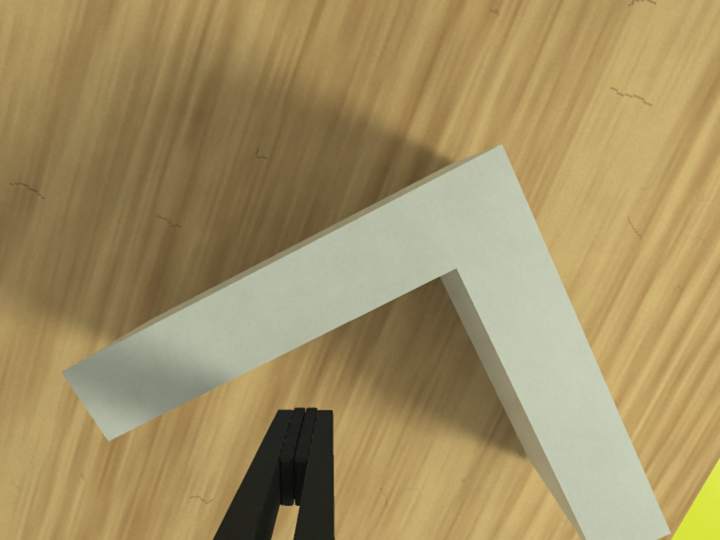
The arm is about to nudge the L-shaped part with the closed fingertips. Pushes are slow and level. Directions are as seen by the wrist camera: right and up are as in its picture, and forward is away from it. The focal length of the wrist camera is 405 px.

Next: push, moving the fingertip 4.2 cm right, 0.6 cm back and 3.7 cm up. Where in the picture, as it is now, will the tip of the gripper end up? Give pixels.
[520, 246]

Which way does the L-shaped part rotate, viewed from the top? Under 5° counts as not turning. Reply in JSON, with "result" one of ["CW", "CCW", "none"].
{"result": "none"}
